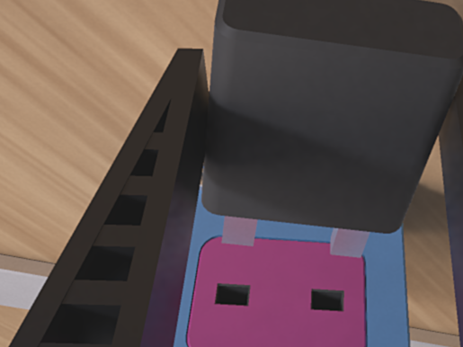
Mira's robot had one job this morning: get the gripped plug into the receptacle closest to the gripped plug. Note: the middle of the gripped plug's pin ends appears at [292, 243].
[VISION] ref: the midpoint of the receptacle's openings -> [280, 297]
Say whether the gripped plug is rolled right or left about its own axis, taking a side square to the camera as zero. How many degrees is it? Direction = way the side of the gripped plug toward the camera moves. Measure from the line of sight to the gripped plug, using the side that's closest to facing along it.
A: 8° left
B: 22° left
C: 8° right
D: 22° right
C
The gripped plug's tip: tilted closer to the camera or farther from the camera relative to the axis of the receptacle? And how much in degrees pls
0°
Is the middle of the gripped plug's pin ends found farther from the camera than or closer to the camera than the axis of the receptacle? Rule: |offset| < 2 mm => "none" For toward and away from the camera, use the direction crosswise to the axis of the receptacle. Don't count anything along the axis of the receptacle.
Closer
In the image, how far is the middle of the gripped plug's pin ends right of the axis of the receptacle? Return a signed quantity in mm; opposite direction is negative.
+1.6
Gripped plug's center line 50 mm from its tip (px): [333, 66]
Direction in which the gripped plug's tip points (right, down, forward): [-0.17, 0.69, 0.71]
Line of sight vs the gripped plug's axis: 34°
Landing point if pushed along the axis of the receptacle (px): [286, 308]
